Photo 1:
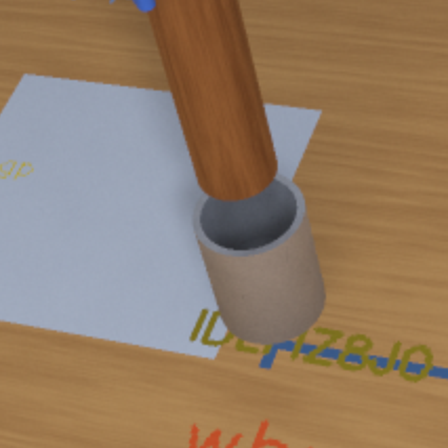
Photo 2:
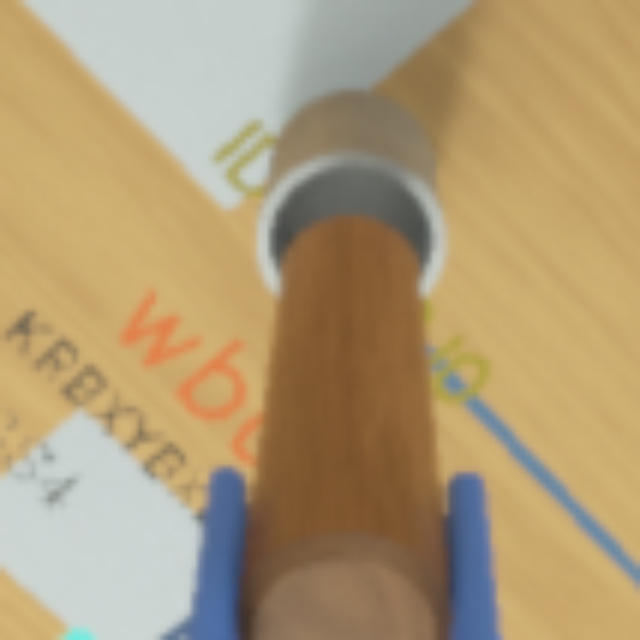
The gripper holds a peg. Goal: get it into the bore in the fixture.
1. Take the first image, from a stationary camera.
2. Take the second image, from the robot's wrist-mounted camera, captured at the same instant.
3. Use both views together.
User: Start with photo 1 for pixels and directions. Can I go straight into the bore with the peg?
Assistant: Yes. It's lined up and straight, so slide it straight in.
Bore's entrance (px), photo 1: (248, 212)
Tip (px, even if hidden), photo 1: (238, 175)
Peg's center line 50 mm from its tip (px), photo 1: (202, 42)
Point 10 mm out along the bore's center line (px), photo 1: (242, 188)
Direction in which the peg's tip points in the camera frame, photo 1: [0.16, 0.67, 0.73]
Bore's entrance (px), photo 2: (350, 243)
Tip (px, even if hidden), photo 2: (350, 277)
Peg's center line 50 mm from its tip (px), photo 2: (347, 420)
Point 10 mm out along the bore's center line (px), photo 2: (350, 264)
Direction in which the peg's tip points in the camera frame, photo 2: [0.00, -0.41, 0.91]
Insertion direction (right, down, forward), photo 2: [0.00, -0.41, 0.91]
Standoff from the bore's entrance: 15.7 mm
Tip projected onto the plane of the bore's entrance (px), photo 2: (351, 243)
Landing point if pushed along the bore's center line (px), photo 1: (248, 212)
